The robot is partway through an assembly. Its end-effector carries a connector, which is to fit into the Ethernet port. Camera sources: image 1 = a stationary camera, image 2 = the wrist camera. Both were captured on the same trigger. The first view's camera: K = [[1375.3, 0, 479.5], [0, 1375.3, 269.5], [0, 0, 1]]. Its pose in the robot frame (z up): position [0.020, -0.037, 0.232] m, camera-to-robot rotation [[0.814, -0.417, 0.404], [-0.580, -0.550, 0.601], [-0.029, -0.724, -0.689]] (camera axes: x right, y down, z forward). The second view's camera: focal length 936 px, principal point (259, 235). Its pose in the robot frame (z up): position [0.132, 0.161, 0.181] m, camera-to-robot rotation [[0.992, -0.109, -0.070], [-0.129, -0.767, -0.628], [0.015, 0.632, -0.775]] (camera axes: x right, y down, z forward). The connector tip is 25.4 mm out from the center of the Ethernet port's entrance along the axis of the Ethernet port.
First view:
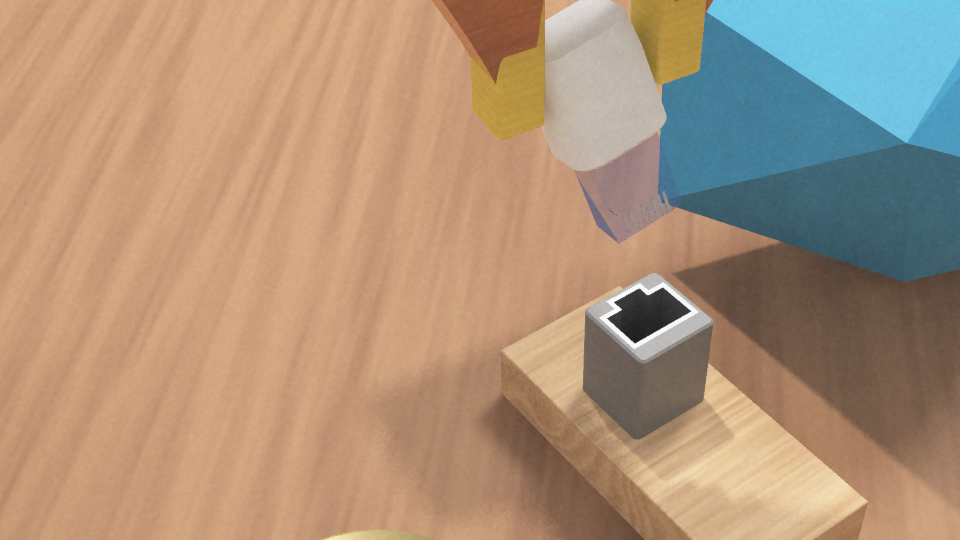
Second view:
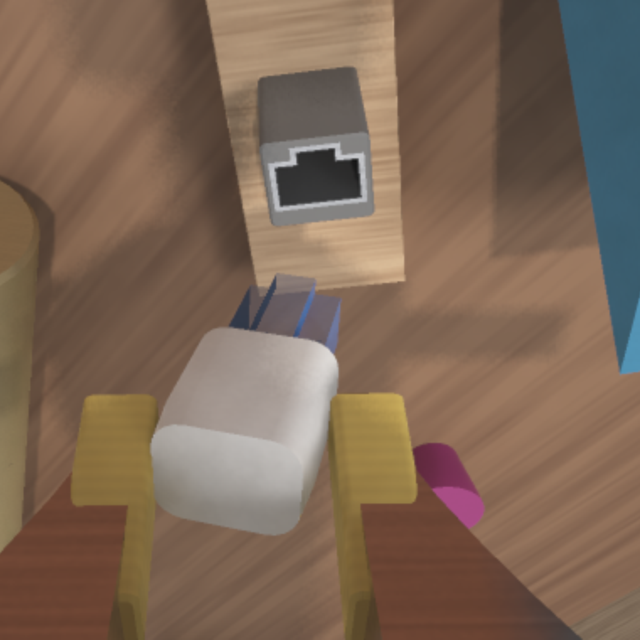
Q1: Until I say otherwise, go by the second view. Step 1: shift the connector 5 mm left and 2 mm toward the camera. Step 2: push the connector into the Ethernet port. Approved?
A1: No. That move goes the wrong way. Swing the connector's back end 13 deg right and 16 deg away from the camera, pivoting on its tip. Turn it 8 deg counterclockwise, as seen from its back end. Shift the connector 5 mm right and 2 mm toward the camera. Then guide it straight in.
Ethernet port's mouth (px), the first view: (649, 315)
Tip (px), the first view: (639, 215)
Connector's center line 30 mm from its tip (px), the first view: (576, 49)
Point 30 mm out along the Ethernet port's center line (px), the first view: (660, 174)
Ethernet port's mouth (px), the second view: (318, 182)
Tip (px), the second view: (294, 313)
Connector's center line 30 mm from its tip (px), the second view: (233, 458)
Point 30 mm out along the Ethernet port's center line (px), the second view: (334, 327)
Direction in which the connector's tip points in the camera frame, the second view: [0.23, -0.41, 0.88]
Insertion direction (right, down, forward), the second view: [-0.01, -0.63, 0.77]
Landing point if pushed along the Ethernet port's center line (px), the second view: (286, 194)
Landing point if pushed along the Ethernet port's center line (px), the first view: (631, 332)
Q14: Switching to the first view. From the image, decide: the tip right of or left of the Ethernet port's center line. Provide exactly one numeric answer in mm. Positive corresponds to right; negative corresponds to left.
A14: -3
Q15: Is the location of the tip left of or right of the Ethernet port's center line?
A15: Left
